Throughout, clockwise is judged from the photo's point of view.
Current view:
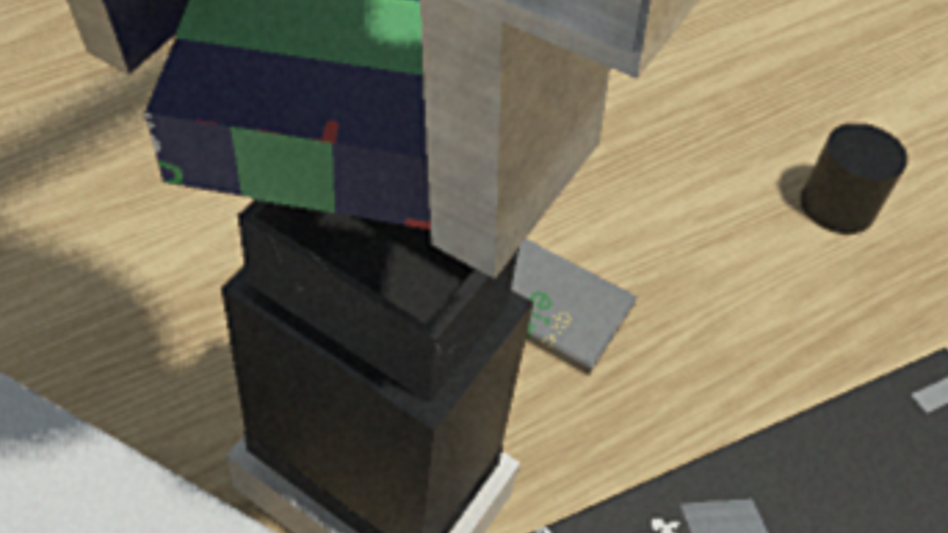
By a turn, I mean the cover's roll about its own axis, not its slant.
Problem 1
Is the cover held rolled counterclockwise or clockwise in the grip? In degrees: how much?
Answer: counterclockwise, 25°
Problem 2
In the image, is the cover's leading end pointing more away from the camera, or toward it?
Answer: away
